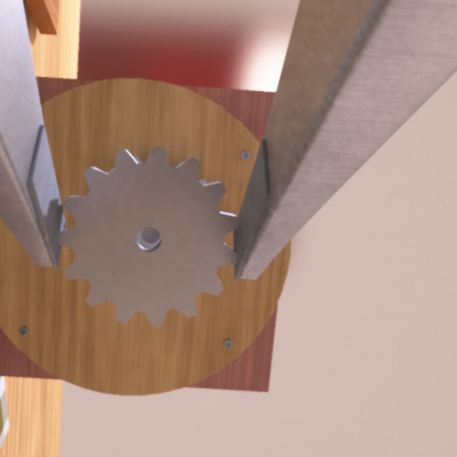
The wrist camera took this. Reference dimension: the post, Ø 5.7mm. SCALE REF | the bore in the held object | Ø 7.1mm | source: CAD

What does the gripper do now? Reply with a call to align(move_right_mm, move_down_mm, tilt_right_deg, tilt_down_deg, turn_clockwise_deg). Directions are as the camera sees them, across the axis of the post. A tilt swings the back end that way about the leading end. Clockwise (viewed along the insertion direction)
align(0.4, -0.1, 0, 0, 0)
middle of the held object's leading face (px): (149, 235)
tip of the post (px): (151, 234)
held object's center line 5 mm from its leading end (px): (149, 237)
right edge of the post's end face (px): (160, 234)
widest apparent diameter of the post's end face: 19 px
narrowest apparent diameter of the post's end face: 18 px
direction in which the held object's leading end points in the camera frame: [0.01, -0.18, 0.98]
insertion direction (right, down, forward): [0.01, -0.18, 0.98]
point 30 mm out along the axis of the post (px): (149, 249)
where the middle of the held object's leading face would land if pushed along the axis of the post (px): (149, 234)
